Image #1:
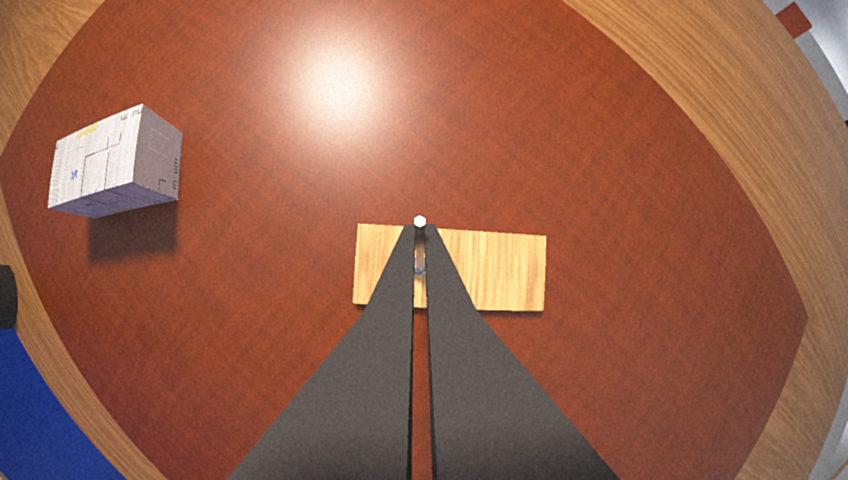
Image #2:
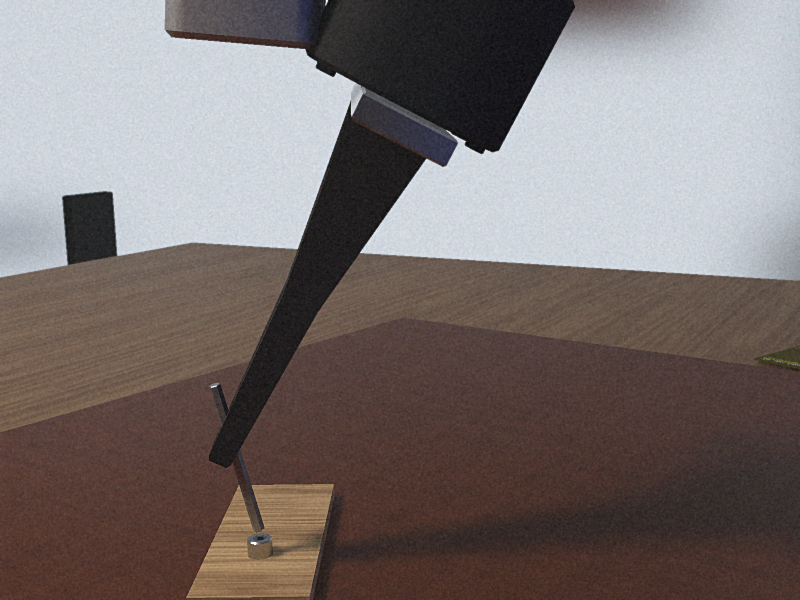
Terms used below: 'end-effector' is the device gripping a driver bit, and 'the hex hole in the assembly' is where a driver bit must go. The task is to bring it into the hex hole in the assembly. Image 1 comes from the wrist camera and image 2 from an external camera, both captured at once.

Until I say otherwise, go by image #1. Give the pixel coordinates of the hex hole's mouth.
(419, 265)
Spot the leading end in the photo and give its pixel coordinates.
(420, 265)
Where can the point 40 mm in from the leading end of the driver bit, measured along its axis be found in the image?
(419, 225)
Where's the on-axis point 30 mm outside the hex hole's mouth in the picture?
(426, 262)
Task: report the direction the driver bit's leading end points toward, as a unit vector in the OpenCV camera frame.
[-0.01, 0.32, 0.95]
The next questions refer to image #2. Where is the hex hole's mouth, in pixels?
(259, 537)
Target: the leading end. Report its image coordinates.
(259, 529)
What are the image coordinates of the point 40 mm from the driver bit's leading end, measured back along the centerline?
(217, 395)
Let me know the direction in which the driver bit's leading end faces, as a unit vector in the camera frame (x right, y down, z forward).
[0.24, 0.94, 0.25]
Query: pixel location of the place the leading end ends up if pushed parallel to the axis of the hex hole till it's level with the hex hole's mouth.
(259, 537)
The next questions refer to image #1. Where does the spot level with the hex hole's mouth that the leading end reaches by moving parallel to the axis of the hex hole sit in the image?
(419, 265)
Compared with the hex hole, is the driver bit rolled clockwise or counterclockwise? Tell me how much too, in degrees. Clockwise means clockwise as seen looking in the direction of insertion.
Hard to tell from this view: somewhere between 13 degrees clockwise and 15 degrees counterclockwise. I'd look again from closer, or from another side.
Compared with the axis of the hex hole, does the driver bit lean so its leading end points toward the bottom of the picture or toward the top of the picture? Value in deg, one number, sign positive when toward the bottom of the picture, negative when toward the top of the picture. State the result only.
13
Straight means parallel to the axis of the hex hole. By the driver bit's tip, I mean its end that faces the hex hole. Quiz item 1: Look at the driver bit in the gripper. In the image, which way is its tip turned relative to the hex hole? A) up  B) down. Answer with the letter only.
B
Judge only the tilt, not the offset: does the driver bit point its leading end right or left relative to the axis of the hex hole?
right
